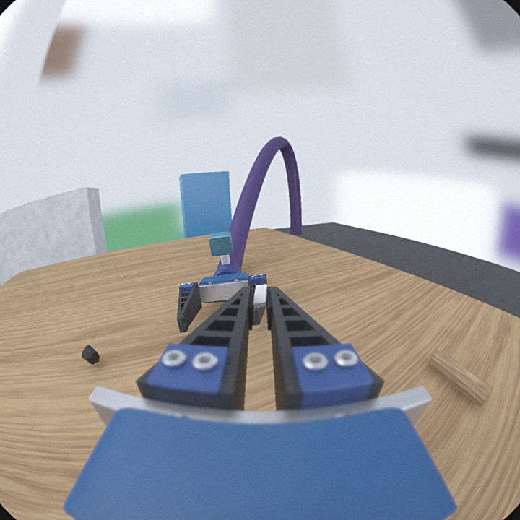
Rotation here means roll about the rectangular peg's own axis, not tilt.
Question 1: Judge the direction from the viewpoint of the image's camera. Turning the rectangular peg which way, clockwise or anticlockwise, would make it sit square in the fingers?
clockwise
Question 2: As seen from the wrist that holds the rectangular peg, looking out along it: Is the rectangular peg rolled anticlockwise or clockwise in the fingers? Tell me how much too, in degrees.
anticlockwise, 11 deg
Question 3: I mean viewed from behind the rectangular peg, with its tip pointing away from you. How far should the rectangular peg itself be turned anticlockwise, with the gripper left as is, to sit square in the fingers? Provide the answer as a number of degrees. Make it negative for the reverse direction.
-11
